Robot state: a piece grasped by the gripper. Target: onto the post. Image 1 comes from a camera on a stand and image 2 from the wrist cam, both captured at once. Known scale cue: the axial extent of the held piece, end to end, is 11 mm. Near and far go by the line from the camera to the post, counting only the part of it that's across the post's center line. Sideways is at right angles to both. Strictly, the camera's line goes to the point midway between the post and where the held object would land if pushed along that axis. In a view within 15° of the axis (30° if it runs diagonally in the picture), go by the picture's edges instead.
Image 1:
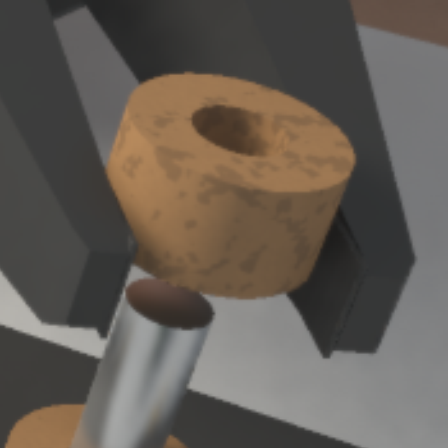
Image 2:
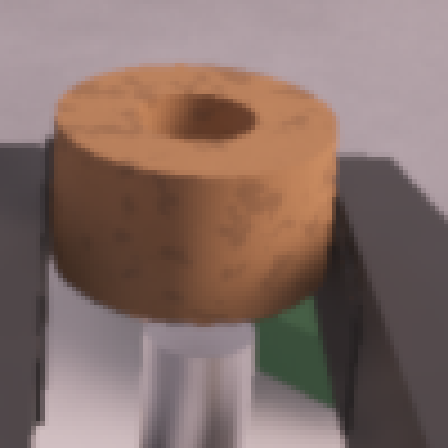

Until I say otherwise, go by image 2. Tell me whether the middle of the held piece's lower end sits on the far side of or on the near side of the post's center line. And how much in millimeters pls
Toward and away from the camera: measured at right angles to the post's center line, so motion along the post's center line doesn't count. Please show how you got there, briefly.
Image 2: bottom at (187, 261), post at (199, 330)
Image 1: bottom at (201, 237), post at (169, 303)
Let g be the gap along the axis, d the offset away from image 2's camera, and s the offset to the right in image 2
s ≈ -1.2 mm
In image 2 it looks 4.9 mm out along the axis: 0.88 g + 0.48 d = 4.9
In image 1 it looks 6.5 mm out along the axis: 0.86 g - 0.48 d - 0.18 s = 6.5
Solving: g = 6.4 mm, d = -1.6 mm
=> Near side, 1.6 mm
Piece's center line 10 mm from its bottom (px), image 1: (235, 143)
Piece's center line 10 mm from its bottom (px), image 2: (195, 133)
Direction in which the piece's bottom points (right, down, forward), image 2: [-0.03, 0.92, 0.40]
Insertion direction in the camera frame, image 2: [-0.03, 0.92, 0.40]
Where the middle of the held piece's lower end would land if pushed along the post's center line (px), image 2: (182, 339)
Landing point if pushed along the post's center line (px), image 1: (179, 295)

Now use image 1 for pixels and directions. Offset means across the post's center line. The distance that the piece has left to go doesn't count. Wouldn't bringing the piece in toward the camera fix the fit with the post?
Yes

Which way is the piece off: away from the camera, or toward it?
away
